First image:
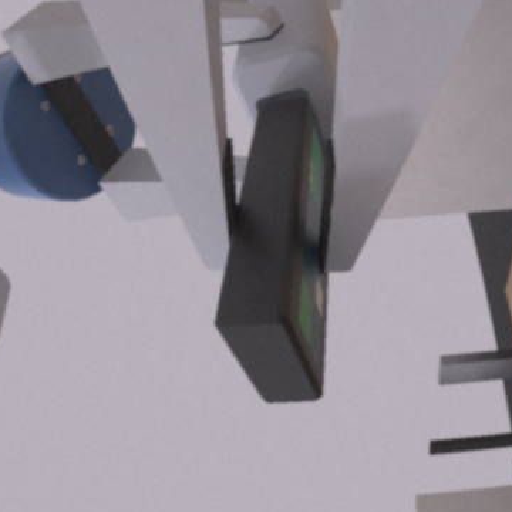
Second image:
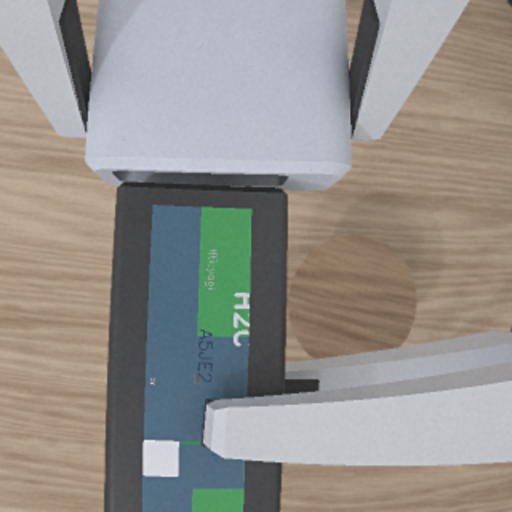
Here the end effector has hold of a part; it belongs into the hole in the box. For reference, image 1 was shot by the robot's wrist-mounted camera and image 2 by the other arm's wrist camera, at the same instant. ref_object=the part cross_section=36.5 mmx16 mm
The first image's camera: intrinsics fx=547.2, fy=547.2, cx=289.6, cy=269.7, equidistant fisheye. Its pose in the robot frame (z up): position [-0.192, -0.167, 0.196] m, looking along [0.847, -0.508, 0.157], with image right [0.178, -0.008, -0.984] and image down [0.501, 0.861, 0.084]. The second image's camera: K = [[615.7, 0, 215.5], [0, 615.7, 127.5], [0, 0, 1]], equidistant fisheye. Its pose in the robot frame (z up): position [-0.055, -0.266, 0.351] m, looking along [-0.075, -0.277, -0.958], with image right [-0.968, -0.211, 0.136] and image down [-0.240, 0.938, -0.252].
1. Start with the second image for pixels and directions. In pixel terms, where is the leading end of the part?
(201, 190)
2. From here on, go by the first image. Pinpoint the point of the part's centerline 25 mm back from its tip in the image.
(291, 196)
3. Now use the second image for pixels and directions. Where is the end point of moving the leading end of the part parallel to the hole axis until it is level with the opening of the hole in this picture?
(202, 179)
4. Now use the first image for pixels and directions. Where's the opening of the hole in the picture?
(297, 141)
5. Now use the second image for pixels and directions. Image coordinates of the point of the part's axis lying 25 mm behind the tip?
(198, 304)
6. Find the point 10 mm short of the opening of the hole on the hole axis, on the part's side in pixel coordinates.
(199, 224)
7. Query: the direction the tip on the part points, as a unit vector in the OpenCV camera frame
[0.03, -0.96, 0.29]
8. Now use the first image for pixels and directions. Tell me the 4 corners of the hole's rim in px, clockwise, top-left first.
(252, 100), (306, 86), (337, 179), (288, 189)
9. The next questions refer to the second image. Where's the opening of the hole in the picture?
(200, 179)
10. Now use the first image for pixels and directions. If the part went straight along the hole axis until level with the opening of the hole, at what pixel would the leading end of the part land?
(297, 140)
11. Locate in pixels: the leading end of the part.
(297, 144)
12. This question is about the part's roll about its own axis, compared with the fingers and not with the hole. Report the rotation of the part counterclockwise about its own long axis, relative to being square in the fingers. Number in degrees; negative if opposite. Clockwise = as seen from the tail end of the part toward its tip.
16
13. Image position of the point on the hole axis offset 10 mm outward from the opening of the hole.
(296, 159)
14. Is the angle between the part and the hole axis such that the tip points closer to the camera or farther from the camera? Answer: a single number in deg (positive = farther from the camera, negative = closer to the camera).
-1
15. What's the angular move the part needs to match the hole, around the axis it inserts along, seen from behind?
2 degrees counterclockwise
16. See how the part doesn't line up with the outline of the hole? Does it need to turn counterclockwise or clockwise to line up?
counterclockwise
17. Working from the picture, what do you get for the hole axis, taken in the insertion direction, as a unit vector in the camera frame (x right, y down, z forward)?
[0.02, -0.75, 0.67]
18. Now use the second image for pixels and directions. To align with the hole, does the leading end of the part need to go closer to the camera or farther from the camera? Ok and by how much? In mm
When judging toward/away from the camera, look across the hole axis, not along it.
0 mm
